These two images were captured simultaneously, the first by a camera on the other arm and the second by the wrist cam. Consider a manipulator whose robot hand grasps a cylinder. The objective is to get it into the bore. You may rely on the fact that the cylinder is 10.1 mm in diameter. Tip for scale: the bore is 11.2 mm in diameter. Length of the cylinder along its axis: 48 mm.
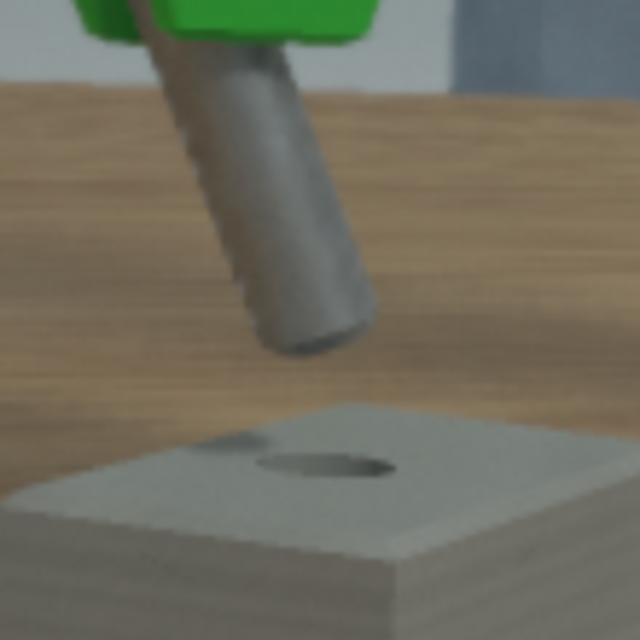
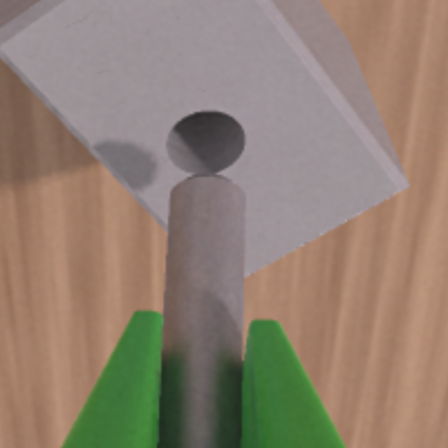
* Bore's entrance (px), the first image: (326, 465)
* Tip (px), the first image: (326, 344)
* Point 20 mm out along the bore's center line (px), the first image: (334, 227)
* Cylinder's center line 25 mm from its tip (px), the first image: (217, 55)
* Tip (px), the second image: (208, 186)
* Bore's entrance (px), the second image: (205, 143)
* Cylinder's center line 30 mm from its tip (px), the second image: (199, 397)
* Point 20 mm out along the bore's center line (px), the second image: (224, 235)
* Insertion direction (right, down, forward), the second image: [-0.03, -0.62, 0.79]
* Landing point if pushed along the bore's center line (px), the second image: (199, 142)
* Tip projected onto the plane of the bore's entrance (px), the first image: (322, 463)
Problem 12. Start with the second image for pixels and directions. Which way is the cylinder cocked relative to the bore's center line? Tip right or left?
Right
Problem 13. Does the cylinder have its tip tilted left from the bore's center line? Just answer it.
No
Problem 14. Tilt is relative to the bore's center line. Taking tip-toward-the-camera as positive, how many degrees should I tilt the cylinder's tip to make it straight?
-18 degrees
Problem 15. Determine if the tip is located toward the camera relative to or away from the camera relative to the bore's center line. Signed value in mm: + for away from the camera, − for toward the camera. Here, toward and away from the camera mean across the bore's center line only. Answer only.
0
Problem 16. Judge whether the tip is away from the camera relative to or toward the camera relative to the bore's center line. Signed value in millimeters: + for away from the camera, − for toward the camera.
0
